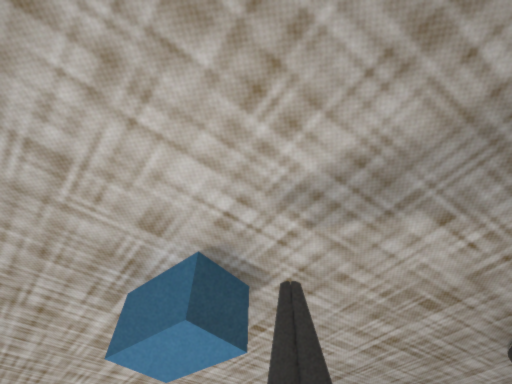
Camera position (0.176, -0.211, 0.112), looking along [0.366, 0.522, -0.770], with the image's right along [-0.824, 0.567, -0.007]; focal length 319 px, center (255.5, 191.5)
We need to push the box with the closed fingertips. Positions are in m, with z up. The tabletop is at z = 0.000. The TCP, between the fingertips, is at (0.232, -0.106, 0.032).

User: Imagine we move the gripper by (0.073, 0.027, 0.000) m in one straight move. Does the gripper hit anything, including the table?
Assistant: Yes

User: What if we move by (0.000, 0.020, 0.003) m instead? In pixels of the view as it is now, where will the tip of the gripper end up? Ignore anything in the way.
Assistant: (312, 311)
